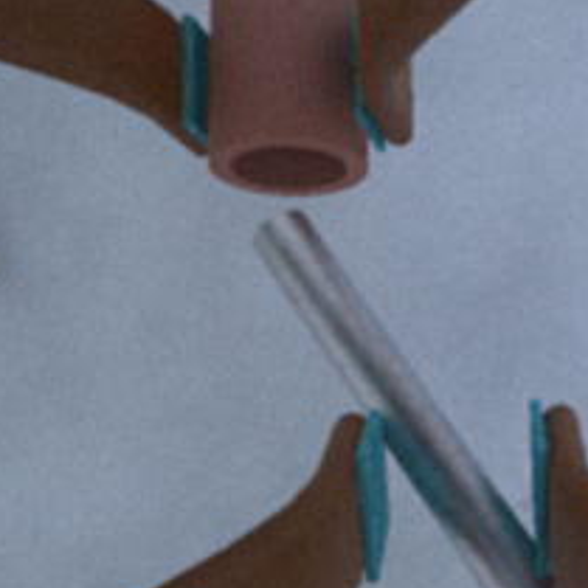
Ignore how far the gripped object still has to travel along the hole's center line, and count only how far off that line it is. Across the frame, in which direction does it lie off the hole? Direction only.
left
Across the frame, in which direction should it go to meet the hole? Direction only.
right
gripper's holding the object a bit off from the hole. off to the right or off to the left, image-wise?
to the left
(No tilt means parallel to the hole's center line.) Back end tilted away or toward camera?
toward
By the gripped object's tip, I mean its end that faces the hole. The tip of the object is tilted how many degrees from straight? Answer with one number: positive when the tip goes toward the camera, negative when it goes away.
-19°
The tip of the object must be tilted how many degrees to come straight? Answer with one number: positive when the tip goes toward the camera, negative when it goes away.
+19°
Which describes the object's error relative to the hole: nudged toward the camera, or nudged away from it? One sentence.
It's nudged toward the camera.
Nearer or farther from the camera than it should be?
nearer
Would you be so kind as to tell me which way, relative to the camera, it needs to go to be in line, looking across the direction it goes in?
Away from the camera
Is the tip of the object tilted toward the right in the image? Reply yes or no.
no
